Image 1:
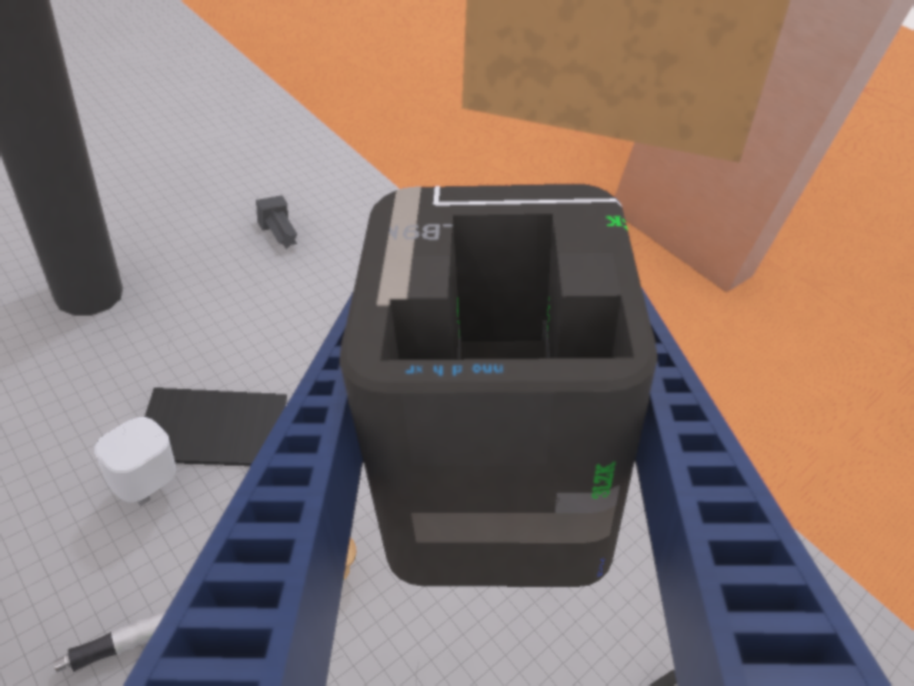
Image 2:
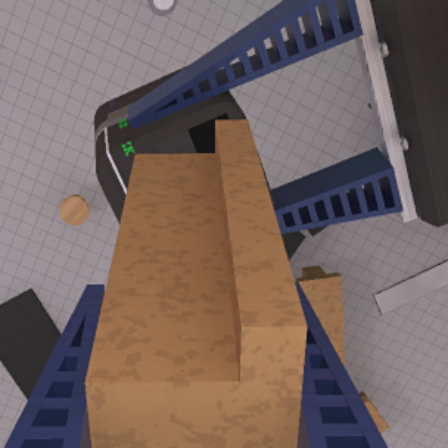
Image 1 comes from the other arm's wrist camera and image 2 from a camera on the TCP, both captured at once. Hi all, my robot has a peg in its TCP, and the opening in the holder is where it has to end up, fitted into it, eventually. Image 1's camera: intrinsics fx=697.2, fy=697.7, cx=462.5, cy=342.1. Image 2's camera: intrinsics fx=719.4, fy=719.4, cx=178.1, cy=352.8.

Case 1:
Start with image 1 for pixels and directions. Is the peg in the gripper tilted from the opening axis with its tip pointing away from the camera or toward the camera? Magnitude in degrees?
toward, 6°
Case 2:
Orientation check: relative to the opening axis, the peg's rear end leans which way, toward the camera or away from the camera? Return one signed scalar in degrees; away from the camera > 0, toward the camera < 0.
+6
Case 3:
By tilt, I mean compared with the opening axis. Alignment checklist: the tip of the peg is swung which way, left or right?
left
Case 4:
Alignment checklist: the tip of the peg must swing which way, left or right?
right
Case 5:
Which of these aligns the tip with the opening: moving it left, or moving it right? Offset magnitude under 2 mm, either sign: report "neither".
left
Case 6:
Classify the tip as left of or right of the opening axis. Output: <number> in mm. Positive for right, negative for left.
+15.6
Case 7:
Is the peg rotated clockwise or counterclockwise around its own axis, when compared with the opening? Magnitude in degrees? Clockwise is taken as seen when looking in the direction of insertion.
clockwise, 21°
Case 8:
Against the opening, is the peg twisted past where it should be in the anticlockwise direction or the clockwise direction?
clockwise
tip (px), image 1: [623, 90]
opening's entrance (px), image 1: [504, 278]
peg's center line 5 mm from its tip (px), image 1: [630, 51]
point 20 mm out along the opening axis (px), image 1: [504, 171]
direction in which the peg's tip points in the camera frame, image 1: [-0.04, 0.78, 0.63]
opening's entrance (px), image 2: [194, 184]
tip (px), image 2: [191, 176]
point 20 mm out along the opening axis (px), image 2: [202, 207]
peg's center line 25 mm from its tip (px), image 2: [191, 206]
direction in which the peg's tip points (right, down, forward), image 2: [0.01, -0.52, 0.85]
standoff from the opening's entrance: 32.1 mm
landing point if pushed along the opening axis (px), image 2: [179, 142]
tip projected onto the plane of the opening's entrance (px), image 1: [599, 279]
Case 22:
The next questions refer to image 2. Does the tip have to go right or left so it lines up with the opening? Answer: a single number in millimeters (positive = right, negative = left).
+0.2
